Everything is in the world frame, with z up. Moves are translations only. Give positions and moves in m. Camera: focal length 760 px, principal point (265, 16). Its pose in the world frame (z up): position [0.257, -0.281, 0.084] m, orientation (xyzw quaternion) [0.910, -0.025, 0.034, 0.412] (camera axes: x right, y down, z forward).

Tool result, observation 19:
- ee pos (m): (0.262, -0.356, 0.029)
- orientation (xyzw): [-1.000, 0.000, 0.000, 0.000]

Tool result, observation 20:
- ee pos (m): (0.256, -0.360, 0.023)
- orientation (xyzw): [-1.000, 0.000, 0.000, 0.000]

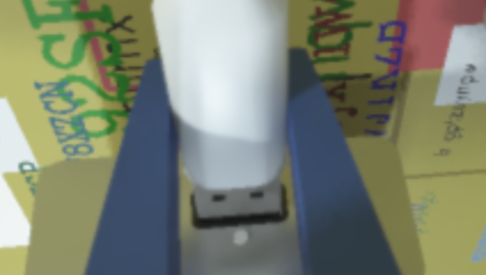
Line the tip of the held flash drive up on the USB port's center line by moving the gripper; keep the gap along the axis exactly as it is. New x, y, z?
(0.256, -0.360, 0.023)
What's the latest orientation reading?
[-1.000, 0.000, 0.000, 0.000]
